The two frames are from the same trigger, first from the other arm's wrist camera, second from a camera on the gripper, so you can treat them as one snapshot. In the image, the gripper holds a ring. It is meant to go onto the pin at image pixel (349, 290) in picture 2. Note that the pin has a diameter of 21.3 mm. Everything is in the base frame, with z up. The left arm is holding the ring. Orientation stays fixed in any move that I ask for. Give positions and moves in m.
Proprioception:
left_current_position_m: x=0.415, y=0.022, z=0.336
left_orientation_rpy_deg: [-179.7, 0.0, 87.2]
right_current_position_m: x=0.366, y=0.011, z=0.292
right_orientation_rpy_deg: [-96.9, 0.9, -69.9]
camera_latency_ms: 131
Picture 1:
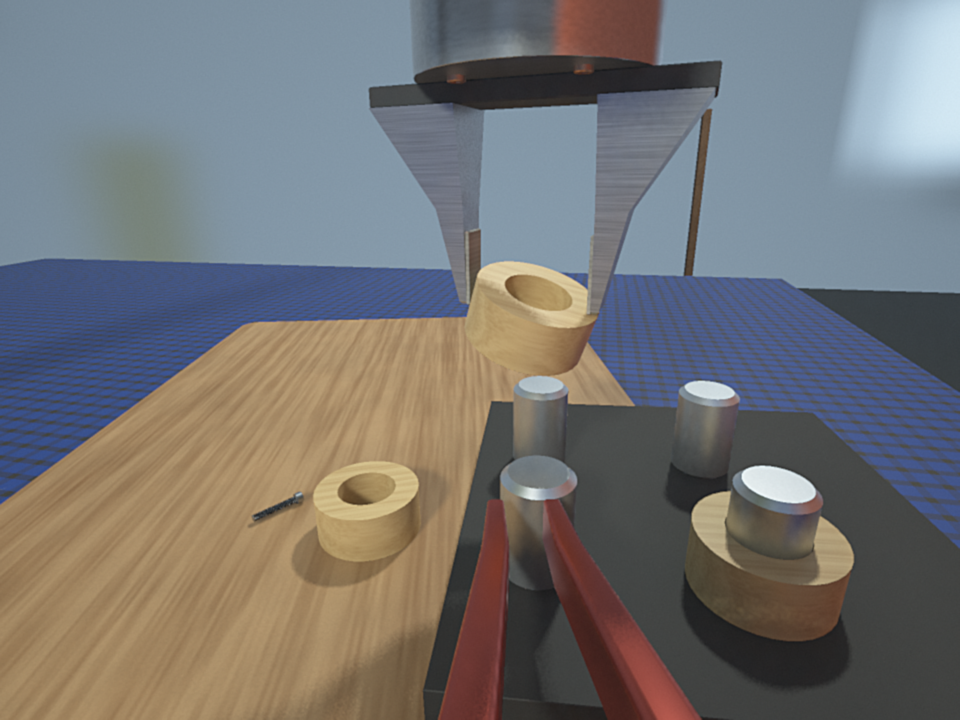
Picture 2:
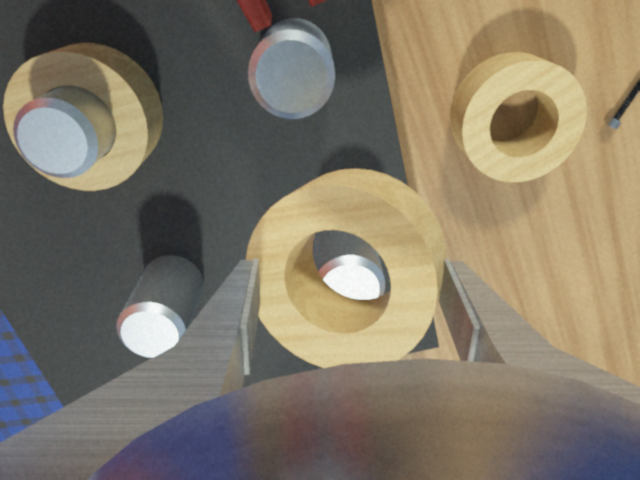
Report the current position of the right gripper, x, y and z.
x=0.366, y=0.011, z=0.292
